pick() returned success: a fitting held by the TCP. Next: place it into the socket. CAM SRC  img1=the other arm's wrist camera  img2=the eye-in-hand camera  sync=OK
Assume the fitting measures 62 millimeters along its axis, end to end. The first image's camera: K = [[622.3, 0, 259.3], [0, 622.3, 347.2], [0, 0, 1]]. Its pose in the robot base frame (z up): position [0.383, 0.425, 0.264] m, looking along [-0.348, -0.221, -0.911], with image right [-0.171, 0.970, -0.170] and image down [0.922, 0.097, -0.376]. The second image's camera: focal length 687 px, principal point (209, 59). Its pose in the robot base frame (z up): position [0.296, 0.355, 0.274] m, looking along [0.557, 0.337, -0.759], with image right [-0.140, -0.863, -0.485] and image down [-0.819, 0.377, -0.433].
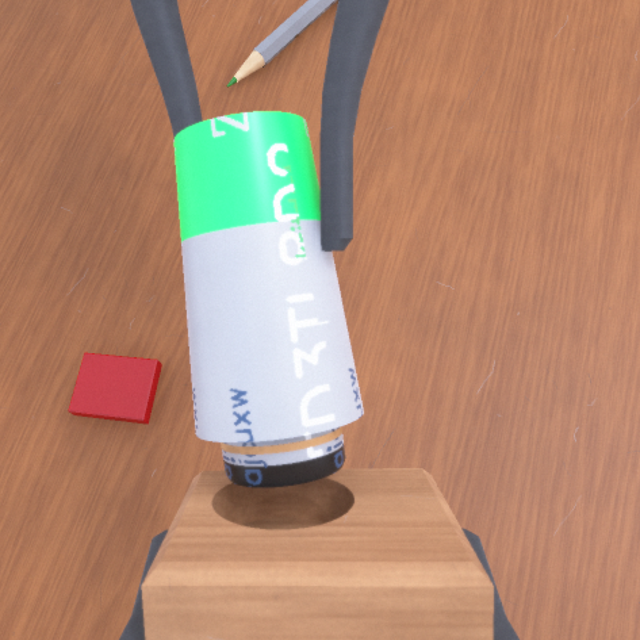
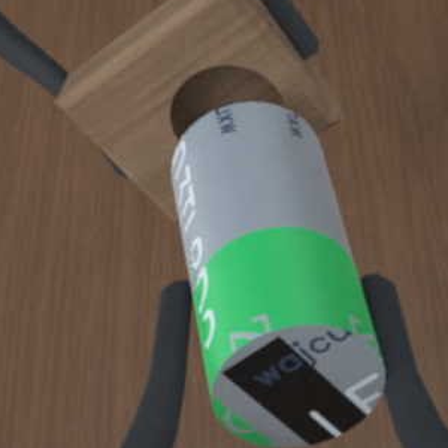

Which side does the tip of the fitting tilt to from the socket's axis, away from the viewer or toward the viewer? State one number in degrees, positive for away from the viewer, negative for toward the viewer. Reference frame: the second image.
0
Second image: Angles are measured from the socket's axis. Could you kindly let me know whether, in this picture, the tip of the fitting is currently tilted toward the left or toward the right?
The tip is tilted toward the left.
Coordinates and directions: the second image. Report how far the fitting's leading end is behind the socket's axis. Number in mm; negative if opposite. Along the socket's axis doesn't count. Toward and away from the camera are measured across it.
5
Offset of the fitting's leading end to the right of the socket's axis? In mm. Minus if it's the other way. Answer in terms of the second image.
3
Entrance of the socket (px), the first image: (282, 498)
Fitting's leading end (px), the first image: (285, 469)
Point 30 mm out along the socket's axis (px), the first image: (276, 331)
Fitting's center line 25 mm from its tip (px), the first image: (267, 336)
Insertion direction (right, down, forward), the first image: [0.04, 0.99, 0.15]
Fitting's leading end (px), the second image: (241, 143)
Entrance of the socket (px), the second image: (227, 117)
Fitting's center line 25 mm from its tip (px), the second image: (258, 217)
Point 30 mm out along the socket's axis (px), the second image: (224, 202)
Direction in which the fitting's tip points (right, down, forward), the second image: [-0.08, -0.43, 0.90]
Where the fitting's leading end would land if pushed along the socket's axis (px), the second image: (241, 135)
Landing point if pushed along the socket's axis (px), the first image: (286, 486)
